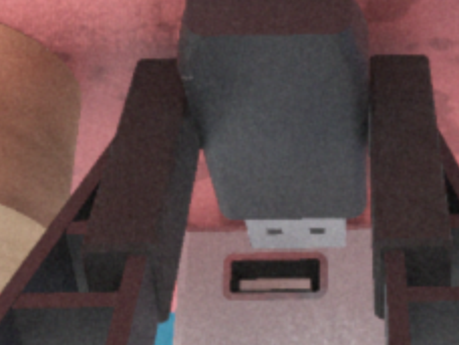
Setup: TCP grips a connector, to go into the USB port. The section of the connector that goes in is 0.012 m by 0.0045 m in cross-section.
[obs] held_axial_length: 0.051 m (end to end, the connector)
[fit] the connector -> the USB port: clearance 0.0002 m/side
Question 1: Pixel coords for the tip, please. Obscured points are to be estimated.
(298, 232)
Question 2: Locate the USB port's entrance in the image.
(275, 276)
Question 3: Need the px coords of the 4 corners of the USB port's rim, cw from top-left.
(230, 260), (320, 258), (320, 292), (229, 293)
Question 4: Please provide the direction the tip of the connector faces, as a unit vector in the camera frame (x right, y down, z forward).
[0.00, 0.47, 0.88]
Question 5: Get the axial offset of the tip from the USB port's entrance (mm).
11.4 mm
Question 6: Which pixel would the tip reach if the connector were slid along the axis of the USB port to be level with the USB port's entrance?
(303, 264)
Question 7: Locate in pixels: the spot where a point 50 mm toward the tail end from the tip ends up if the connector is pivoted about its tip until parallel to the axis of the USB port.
(266, 6)
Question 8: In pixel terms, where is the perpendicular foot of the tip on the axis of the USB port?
(268, 244)
